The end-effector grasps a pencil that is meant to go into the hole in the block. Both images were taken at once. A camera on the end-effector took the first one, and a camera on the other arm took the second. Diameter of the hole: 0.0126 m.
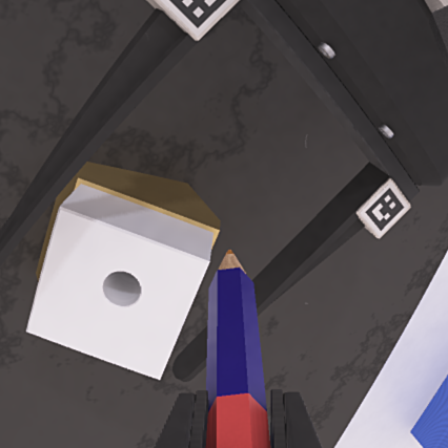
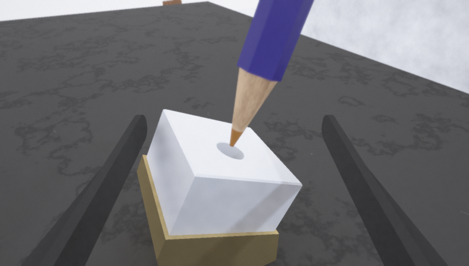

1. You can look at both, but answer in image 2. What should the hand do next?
Swing the pencil's rear end 4 degrees right, pivoting on its leading end. Move the pencil 40.7 mm away from the camera. Then push it straight in.
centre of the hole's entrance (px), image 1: x=121, y=289
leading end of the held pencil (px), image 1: x=229, y=251
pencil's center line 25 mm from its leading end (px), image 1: x=231, y=297
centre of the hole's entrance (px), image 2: x=230, y=150
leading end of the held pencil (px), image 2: x=231, y=145
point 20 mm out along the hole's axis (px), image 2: x=251, y=107
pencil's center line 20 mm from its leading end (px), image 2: x=260, y=69
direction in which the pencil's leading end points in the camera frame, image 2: [-0.33, 0.88, 0.34]
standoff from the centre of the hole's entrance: 19.1 mm
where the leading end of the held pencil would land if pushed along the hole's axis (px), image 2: x=204, y=203
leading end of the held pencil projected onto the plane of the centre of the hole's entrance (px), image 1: x=231, y=227
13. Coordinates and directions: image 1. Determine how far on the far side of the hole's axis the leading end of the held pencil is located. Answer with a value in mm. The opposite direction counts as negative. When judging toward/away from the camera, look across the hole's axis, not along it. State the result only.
-29.9
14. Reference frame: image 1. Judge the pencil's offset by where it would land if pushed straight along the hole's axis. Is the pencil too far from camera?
No
